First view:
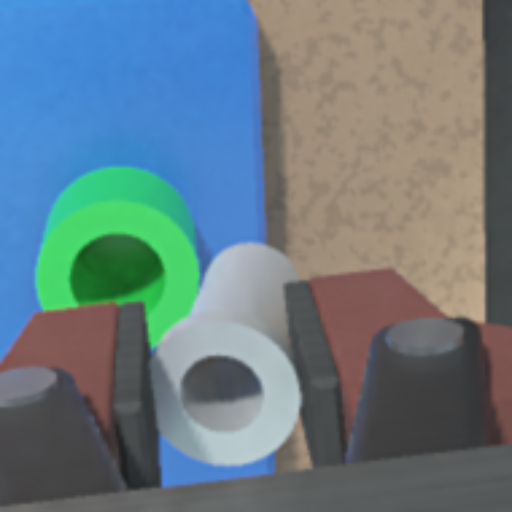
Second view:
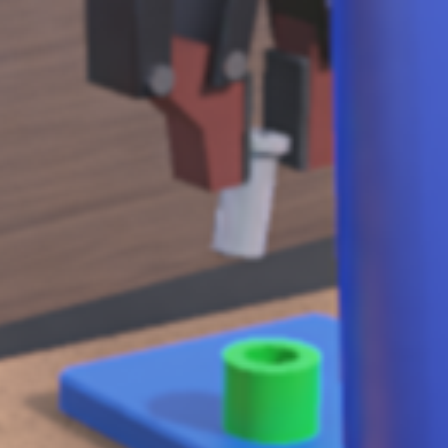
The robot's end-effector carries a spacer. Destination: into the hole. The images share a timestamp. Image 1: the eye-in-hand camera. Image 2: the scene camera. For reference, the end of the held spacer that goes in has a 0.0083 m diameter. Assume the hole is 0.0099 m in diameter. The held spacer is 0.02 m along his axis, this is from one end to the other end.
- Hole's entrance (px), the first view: [117, 279]
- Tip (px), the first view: [252, 289]
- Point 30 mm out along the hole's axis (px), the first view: [108, 406]
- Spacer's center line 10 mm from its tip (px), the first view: [238, 337]
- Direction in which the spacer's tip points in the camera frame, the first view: [0.16, -0.24, 0.96]
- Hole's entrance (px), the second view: [271, 355]
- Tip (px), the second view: [237, 250]
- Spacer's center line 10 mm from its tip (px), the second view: [246, 191]
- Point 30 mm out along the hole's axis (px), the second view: [274, 186]
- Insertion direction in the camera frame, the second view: [0.01, 0.97, 0.24]
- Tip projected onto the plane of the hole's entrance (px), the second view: [235, 379]
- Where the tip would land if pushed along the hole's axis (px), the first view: [237, 210]

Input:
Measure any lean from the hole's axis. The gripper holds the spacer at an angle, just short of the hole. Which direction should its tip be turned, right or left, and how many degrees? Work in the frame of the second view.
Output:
Right, 7 degrees

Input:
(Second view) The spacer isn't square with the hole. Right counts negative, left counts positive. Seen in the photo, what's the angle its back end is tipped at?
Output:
-7°

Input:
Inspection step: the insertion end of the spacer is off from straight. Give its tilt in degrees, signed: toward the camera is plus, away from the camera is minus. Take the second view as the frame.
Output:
8°

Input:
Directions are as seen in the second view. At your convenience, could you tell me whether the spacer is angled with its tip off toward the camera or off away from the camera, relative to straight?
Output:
Toward

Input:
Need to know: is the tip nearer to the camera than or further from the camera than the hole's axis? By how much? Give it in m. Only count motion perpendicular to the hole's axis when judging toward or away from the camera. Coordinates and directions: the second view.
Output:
0.0128 m nearer

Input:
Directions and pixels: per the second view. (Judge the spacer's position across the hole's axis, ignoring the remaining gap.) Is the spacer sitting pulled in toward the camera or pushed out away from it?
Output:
Pulled in toward the camera, 12.8 mm.

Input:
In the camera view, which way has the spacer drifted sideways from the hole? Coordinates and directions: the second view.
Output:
To the left

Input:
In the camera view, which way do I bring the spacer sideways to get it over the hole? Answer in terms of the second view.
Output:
To the right
